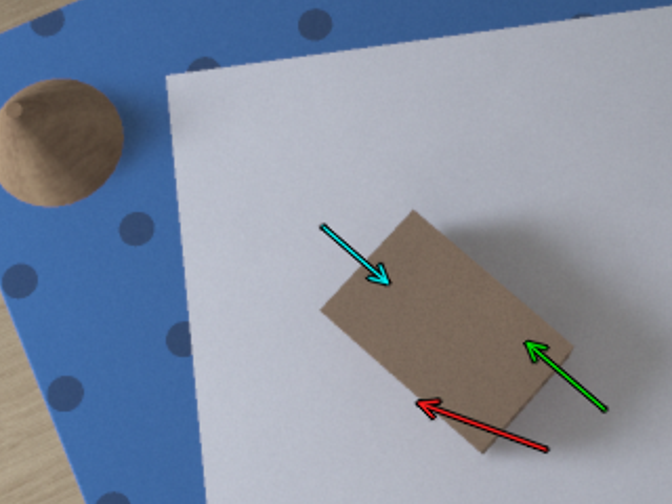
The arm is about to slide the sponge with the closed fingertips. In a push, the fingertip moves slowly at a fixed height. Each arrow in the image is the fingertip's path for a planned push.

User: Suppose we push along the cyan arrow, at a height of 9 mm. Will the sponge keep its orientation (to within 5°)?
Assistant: Yes
